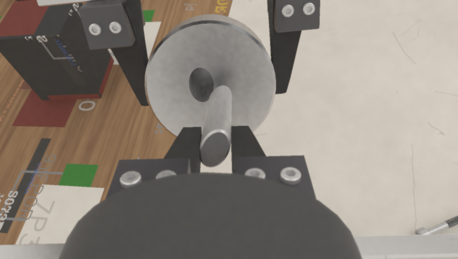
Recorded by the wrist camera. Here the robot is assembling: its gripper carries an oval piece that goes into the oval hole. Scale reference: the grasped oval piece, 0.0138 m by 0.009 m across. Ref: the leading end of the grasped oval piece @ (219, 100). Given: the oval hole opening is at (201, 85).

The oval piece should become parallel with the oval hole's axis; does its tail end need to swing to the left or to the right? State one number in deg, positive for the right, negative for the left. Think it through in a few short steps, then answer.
Tip at (219, 100)
30 mm back along its center line: (216, 131)
If it were straight, that would be at (218, 129)
The difference has a component of 1.8 px to the left
At about 2.99 px/mm, that's 1.8 / 2.99 = 0.6 mm
Its tail end leans asin(0.6 / 30) = 1° that way, so its tip points to the right
Final answer: +1
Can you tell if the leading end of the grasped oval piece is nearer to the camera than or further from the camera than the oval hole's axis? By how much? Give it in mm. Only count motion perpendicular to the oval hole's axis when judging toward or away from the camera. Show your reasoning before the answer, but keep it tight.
Tip at (219, 100), oval hole at (201, 85)
Gap along the axis ≈ 11.3 mm
Pushed straight in, it lands at (220, 92)
Its miss has a component of 4.7 px further from the camera
Scale that way ≈ 2.22 px/mm
Offset = 4.7 / 2.22 = 2.1 mm
Final answer: Further, 2.1 mm
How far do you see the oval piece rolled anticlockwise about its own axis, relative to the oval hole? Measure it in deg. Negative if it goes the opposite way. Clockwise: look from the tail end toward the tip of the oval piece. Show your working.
Across its tip, its midline runs from (211, 97) to (228, 103)
Matched to the oval hole, that would run from (210, 101) to (229, 99)
So it's rolled about 27° clockwise
Final answer: -27
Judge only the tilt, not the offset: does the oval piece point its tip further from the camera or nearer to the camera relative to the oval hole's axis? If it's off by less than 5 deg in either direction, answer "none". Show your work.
If it were straight, the oval piece would be seen about 19° from end-on
It's seen about 21° from end-on
Its tail end leans 21 - 19 = 2° further from the camera, so its tip points nearer to the camera
Final answer: none
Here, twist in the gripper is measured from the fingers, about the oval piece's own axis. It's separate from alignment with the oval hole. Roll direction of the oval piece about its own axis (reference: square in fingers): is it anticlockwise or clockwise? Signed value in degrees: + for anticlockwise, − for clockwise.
-23
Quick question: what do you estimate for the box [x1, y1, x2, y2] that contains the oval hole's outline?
[188, 67, 213, 102]
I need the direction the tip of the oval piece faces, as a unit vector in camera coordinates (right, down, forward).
[0.02, -0.42, 0.91]
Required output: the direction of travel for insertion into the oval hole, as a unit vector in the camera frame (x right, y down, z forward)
[-0.01, -0.39, 0.92]
